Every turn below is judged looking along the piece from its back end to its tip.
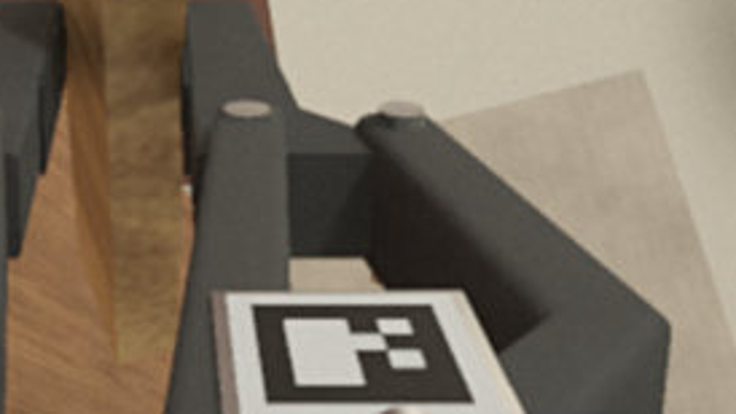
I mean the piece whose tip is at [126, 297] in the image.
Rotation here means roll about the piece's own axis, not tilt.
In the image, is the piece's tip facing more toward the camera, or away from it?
Away
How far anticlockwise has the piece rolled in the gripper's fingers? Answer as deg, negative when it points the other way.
18
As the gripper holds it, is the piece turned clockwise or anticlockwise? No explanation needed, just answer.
Anticlockwise
